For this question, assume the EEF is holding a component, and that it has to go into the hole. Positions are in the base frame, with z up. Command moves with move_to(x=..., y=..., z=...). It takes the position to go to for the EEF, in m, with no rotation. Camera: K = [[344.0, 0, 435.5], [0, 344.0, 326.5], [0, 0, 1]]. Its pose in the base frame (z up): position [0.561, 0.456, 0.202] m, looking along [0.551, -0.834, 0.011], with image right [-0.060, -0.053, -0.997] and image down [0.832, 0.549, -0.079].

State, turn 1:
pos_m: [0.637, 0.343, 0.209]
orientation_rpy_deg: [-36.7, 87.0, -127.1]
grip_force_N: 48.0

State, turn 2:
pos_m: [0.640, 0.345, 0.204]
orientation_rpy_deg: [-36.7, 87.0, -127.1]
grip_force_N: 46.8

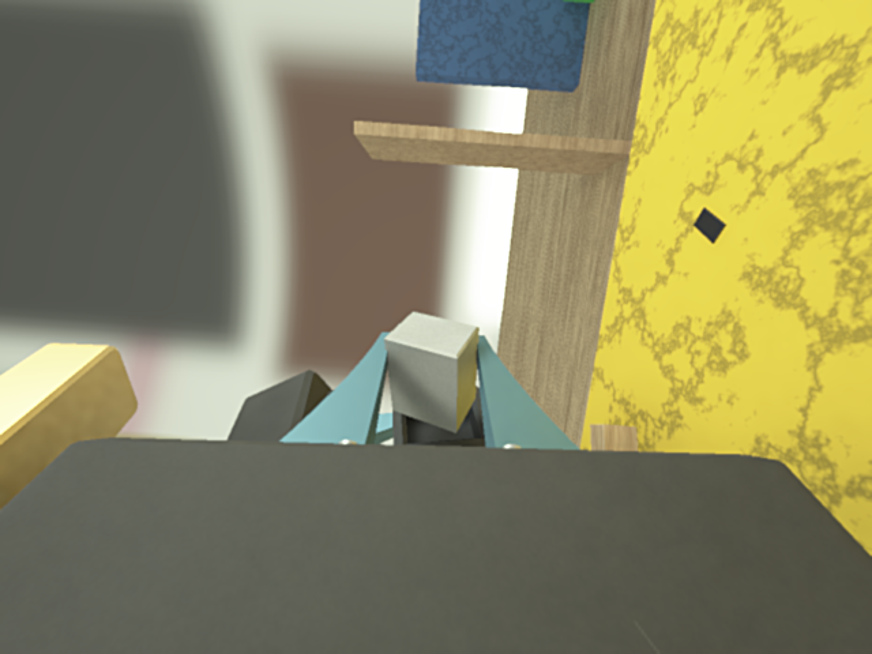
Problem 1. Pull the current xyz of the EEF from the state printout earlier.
[0.640, 0.345, 0.204]
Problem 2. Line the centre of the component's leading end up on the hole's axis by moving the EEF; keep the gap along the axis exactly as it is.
move_to(x=0.640, y=0.344, z=0.201)
